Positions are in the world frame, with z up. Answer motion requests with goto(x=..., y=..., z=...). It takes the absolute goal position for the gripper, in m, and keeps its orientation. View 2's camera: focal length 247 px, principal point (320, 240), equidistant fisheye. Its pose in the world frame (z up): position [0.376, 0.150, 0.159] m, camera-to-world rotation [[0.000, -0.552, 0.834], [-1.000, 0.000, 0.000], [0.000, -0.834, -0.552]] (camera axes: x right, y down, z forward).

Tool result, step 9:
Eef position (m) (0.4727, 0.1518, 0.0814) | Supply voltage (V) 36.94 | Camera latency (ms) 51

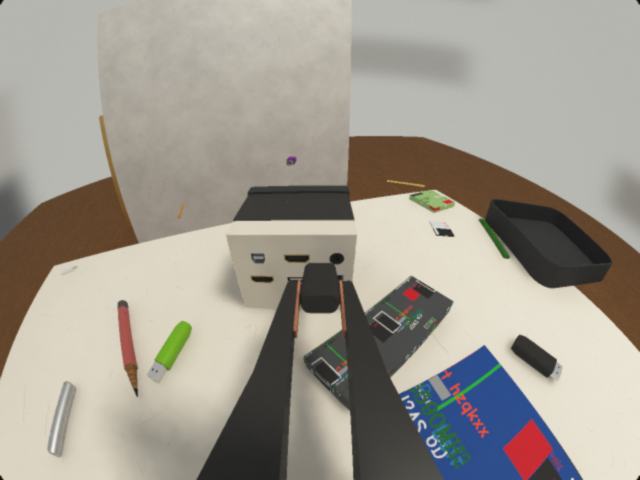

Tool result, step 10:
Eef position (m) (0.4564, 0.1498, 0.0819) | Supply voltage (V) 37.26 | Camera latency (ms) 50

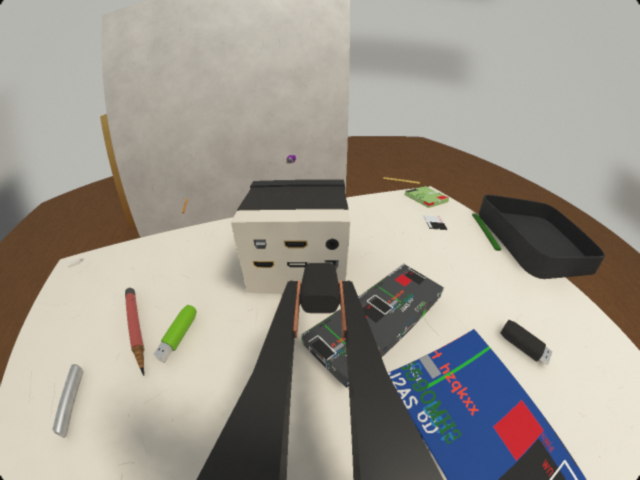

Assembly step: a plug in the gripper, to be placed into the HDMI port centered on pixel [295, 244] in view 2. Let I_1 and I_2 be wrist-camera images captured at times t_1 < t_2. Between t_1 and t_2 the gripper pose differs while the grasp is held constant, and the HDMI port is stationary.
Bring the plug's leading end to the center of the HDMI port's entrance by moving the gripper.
goto(x=0.4803, y=0.1661, z=0.0808)
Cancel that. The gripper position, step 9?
(0.4727, 0.1518, 0.0814)
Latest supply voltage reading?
37.26 V
